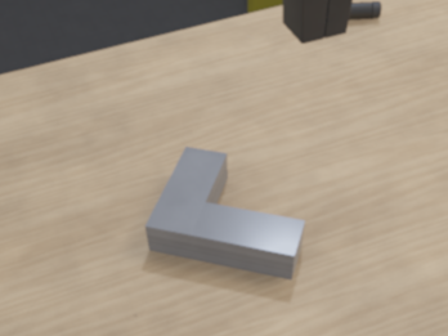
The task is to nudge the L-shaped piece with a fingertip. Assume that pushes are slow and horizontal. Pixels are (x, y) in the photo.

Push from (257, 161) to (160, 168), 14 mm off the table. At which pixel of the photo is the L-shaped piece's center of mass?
(214, 217)

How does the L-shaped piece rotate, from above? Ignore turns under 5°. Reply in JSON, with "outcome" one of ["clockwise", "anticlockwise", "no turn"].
{"outcome": "anticlockwise"}
